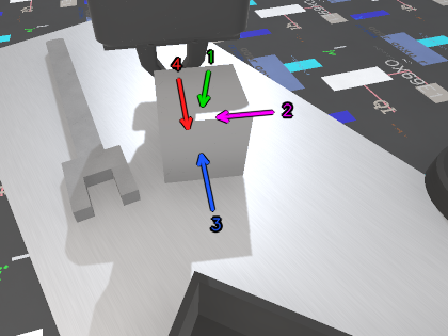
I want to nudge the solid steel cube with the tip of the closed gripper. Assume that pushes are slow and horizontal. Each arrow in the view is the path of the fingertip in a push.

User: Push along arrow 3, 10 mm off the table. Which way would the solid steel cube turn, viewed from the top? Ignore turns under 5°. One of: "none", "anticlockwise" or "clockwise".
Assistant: none
